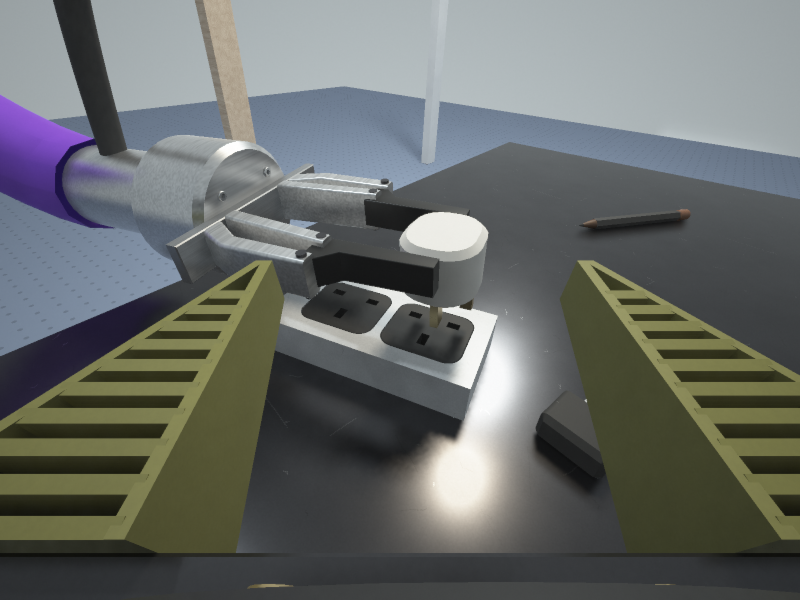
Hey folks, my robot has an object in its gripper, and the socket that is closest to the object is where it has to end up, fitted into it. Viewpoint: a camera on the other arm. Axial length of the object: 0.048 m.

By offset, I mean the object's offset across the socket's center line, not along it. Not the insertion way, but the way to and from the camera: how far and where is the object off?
2 mm too far from the camera

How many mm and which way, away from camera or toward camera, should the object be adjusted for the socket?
2 mm toward the camera.

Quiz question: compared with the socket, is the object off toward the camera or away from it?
Away from it

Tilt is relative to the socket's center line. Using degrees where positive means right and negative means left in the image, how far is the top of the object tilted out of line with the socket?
-3°

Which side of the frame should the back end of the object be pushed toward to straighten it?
Right

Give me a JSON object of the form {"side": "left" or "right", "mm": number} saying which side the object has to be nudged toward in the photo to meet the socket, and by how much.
{"side": "left", "mm": 5}

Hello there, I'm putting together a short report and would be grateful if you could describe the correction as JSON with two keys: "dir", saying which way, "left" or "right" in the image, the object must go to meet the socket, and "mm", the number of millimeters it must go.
{"dir": "left", "mm": 5}

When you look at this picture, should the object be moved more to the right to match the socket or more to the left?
left

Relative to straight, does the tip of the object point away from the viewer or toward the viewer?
away

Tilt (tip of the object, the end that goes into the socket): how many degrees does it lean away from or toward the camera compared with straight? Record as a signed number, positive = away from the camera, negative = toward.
3°
